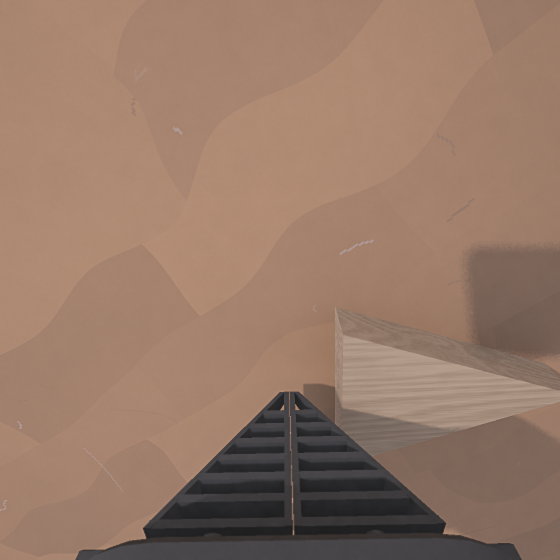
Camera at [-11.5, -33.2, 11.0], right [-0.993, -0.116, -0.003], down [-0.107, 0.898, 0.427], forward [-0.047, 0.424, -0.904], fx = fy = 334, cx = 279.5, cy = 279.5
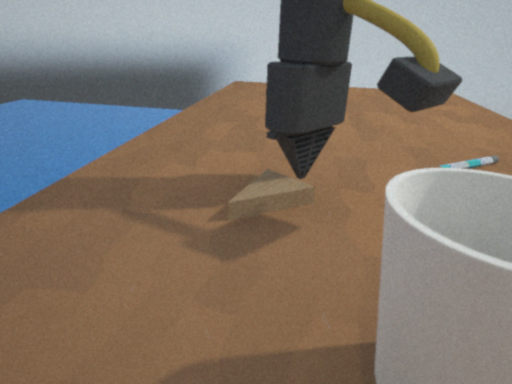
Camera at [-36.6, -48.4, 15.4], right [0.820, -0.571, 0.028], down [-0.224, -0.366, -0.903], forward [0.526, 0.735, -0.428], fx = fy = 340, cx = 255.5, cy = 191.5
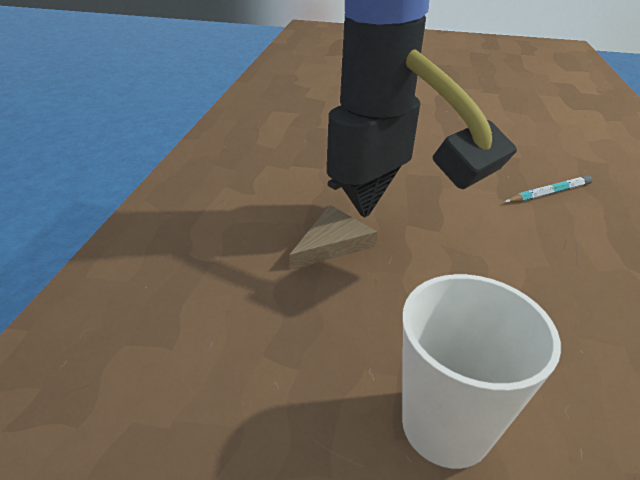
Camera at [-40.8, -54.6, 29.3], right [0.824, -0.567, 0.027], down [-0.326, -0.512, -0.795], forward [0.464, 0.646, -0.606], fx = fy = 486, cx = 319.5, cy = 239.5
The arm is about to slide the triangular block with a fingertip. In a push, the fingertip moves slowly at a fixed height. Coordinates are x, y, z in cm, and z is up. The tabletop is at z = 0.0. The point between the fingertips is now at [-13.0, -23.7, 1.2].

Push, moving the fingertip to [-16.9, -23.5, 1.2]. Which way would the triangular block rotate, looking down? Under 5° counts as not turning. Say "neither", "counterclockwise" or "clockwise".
counterclockwise

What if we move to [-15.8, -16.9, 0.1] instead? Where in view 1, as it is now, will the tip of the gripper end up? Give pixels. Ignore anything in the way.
[328, 485]

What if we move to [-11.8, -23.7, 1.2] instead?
[260, 394]

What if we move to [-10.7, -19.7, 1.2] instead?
[226, 460]

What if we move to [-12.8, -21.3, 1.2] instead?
[279, 440]

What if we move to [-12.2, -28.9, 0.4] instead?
[286, 262]
